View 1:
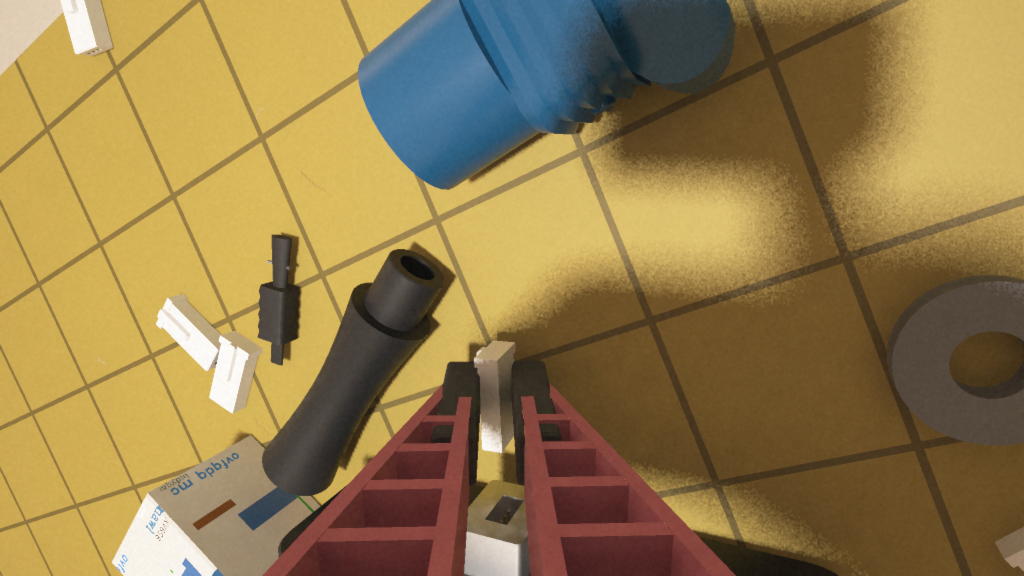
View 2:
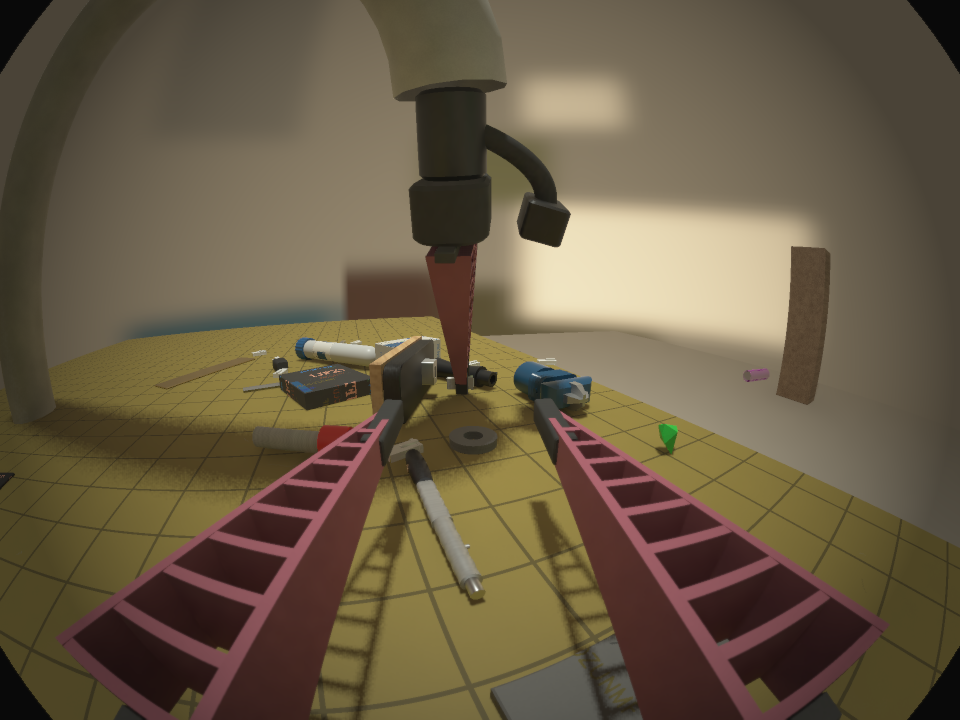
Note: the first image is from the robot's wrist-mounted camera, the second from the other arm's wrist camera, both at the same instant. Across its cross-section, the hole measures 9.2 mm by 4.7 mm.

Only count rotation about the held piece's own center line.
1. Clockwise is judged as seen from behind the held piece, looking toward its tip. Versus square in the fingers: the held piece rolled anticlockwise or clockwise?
clockwise

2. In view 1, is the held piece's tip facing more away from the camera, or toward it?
away

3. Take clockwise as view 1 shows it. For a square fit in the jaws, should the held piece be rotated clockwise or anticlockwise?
anticlockwise

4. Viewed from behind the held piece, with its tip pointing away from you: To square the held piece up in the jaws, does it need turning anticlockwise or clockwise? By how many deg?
anticlockwise, 22 degrees

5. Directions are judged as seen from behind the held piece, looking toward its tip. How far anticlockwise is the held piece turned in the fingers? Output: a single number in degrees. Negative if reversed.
-22
